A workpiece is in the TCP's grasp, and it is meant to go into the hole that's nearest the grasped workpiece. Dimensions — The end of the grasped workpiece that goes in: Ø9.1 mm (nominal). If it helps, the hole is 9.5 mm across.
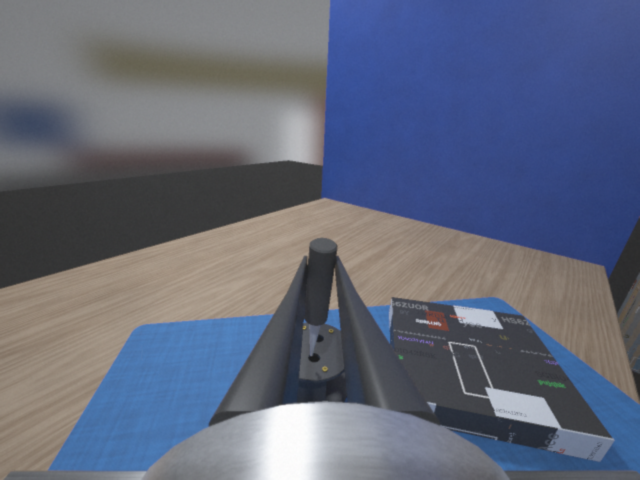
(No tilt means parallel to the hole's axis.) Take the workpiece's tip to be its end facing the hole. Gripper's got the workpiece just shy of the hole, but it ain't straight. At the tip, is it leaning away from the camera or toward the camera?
Away
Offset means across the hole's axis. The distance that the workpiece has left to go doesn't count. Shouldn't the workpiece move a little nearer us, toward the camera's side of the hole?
No
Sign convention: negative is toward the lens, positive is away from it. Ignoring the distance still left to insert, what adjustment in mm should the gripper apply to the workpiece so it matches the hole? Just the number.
7
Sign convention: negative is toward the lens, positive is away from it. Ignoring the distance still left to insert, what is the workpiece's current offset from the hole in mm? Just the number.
-7
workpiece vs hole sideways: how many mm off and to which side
2 mm, left
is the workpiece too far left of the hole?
yes
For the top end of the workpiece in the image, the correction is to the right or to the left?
left
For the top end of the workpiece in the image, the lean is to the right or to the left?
right
